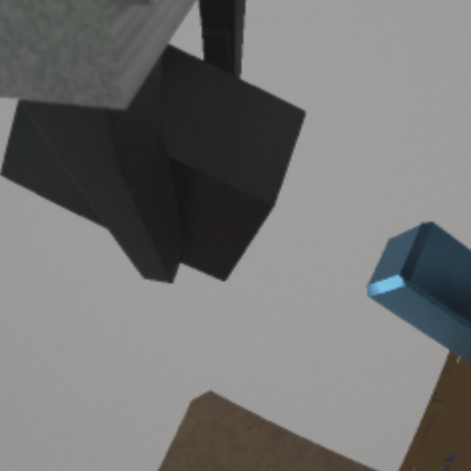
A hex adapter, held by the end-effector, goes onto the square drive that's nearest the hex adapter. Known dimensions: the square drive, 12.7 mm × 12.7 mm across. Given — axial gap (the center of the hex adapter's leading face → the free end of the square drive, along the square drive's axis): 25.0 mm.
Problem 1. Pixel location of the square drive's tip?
(393, 255)
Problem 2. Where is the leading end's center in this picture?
(258, 191)
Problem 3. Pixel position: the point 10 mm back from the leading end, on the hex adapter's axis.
(200, 164)
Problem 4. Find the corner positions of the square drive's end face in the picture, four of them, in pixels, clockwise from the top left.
(388, 238), (422, 222), (400, 275), (365, 287)
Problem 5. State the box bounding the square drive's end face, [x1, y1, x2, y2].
[365, 222, 422, 287]
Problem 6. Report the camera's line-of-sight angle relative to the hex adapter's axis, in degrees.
80
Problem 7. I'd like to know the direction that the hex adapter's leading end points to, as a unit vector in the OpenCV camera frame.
[0.89, 0.43, 0.16]
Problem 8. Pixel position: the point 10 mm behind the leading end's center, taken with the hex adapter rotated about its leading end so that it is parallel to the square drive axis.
(206, 154)
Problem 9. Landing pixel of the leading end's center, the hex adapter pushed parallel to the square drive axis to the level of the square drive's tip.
(382, 277)
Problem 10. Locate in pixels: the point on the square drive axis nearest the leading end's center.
(273, 169)
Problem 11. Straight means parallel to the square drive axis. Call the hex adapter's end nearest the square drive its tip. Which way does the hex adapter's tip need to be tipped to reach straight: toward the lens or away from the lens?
Toward the lens, by 4°.
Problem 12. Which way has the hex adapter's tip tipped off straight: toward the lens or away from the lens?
Away from the lens, by 4°.
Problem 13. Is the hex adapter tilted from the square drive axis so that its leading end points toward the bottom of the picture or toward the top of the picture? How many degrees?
10° up
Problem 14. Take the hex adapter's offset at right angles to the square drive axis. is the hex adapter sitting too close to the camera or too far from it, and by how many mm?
too close to the camera, 1 mm
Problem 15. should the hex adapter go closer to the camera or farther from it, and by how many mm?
farther from the camera, 1 mm
